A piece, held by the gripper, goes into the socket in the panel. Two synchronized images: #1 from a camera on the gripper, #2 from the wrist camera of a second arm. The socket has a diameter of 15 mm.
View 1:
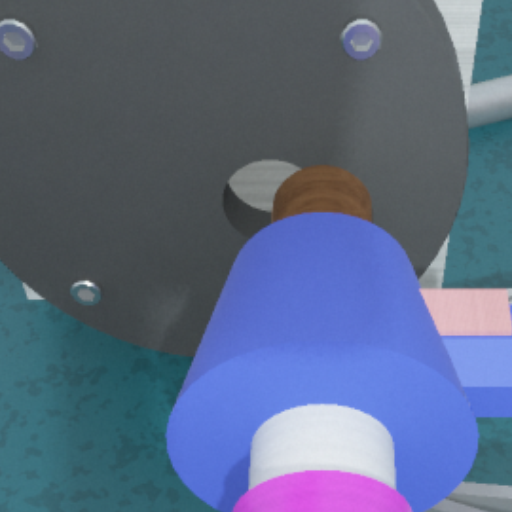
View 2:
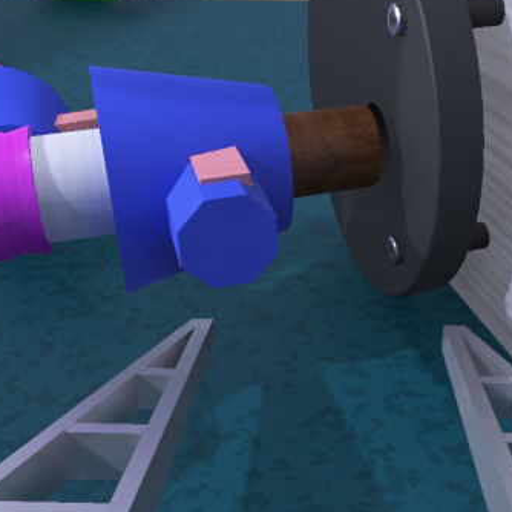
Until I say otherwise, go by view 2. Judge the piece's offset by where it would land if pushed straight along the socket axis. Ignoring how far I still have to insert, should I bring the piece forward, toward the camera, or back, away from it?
I should bring it back.
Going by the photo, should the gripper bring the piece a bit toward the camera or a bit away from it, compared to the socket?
A bit away from the camera, 8 mm.
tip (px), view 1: x=322, y=206
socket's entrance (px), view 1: x=272, y=204
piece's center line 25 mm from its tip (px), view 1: x=322, y=331
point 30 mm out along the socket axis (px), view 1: x=266, y=351
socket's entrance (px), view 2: x=376, y=142
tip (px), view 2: x=369, y=145
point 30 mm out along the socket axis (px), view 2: x=216, y=164
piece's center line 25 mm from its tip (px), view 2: x=228, y=164
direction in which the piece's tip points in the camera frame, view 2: [0.95, -0.16, 0.26]
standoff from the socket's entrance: 4 mm
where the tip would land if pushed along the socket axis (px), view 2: x=390, y=142
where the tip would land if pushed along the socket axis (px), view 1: x=322, y=188
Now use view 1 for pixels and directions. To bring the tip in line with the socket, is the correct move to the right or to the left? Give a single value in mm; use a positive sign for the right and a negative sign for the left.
-7
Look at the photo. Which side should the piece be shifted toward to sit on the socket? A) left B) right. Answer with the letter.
A
